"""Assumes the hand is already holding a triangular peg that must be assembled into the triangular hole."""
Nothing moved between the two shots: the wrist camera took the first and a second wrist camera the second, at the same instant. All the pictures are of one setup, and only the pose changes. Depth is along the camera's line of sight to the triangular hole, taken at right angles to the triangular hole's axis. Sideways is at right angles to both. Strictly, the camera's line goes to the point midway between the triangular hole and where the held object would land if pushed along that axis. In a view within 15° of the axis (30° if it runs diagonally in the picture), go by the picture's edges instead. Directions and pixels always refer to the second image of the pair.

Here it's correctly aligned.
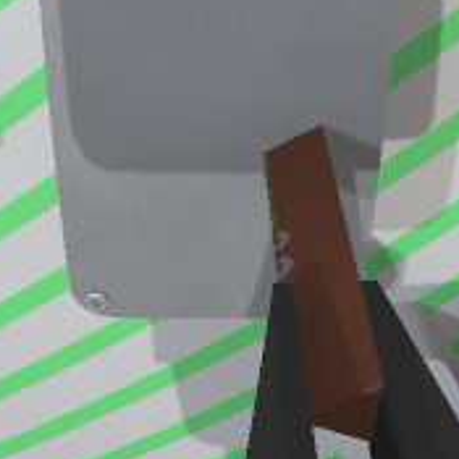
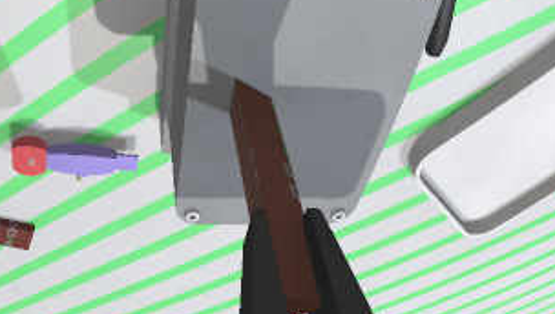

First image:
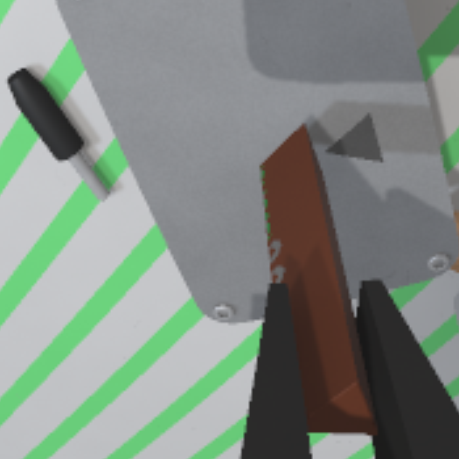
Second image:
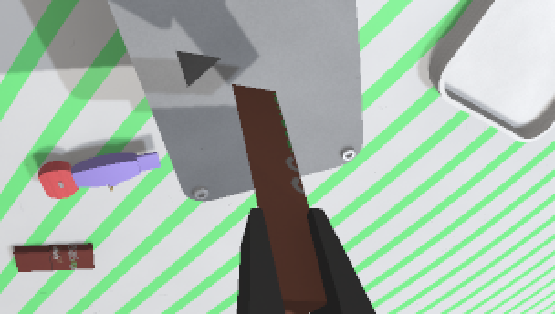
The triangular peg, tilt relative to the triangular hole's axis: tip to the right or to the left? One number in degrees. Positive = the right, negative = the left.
4

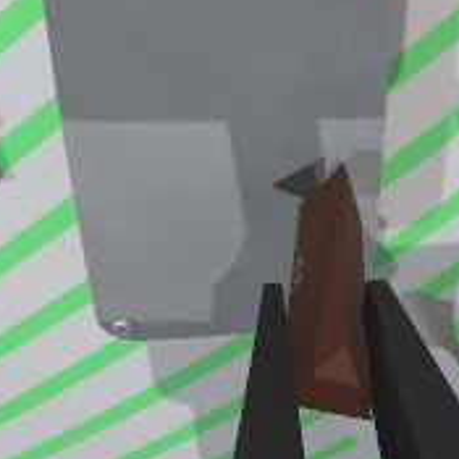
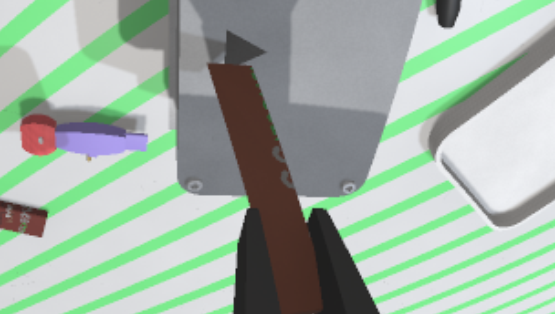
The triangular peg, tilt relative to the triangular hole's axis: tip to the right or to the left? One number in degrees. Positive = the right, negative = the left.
-8
